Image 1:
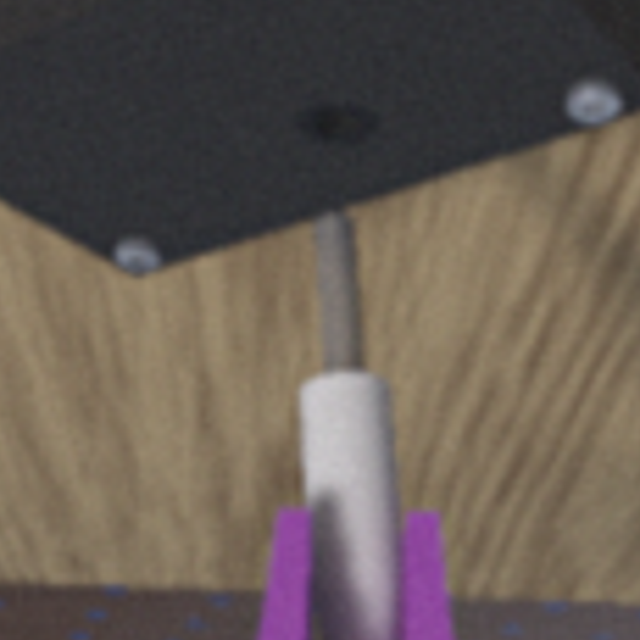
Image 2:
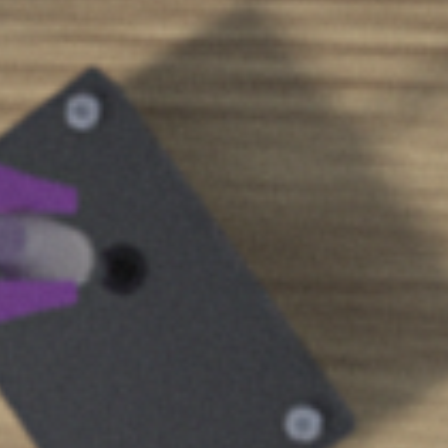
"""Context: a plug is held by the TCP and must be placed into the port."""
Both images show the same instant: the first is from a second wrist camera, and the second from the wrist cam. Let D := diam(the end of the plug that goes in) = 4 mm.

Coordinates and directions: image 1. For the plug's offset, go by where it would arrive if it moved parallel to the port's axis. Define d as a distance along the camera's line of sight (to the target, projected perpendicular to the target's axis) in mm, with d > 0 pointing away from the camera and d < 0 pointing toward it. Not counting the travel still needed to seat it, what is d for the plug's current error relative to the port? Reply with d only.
-2.0
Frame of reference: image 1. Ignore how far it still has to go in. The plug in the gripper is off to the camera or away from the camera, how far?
To the camera, 2.0 mm.
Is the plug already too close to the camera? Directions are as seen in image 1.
Yes
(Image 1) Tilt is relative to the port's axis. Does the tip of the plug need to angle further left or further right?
Further right
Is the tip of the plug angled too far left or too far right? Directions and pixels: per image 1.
Too far left
